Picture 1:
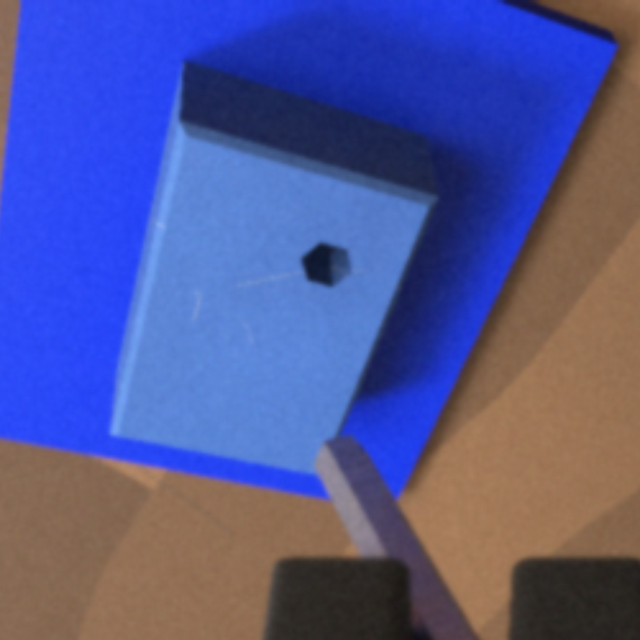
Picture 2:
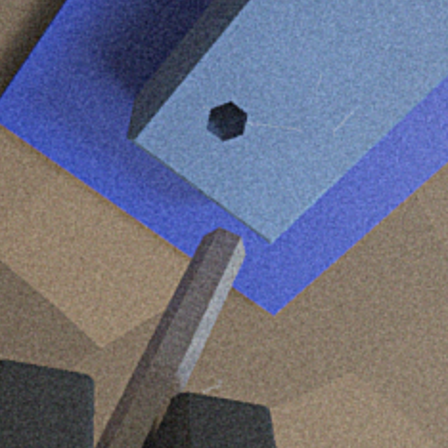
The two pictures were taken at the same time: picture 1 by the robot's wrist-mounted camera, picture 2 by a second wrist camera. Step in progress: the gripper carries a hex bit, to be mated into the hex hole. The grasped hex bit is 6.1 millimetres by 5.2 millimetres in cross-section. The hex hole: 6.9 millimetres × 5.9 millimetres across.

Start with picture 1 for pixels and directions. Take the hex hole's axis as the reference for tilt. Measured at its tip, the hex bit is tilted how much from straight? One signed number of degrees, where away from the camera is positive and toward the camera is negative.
+13.9°

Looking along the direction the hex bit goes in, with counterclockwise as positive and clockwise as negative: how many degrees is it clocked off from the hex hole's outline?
21.6°

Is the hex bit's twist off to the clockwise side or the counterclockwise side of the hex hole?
counterclockwise

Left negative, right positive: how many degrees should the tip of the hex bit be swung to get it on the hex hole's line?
13.3°

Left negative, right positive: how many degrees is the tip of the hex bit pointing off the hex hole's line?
-13.3°
